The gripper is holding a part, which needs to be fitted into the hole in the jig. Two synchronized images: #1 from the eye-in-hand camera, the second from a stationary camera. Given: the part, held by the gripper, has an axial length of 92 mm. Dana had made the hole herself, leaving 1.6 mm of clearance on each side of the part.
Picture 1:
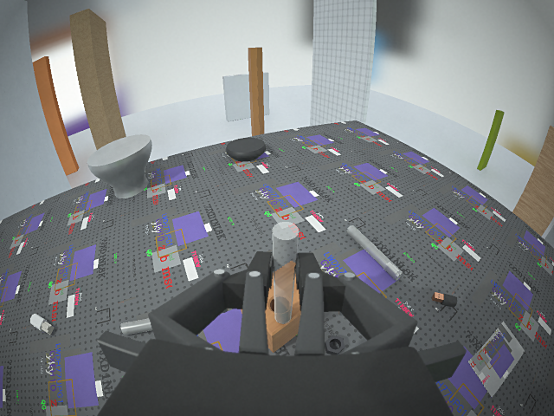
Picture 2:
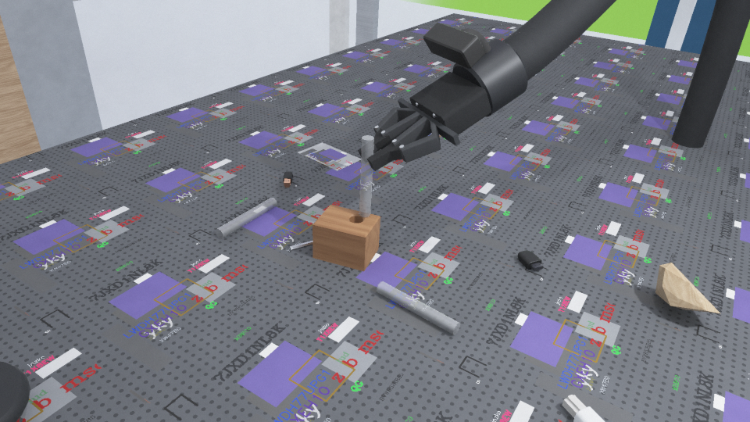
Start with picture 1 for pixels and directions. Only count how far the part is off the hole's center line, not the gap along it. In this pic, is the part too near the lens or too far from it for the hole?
Too near
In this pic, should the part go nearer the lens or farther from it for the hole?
Farther
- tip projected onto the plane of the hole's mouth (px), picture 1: [282, 317]
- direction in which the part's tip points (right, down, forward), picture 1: [0.01, 0.79, 0.62]
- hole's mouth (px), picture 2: [356, 218]
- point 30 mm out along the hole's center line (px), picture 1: [280, 283]
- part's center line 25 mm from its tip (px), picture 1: [283, 301]
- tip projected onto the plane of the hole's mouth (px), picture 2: [364, 215]
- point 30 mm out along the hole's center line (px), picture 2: [356, 194]
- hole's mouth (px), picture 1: [279, 303]
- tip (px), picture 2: [364, 214]
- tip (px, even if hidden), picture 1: [283, 317]
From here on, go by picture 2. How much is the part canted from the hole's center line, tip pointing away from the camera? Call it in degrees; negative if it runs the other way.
0
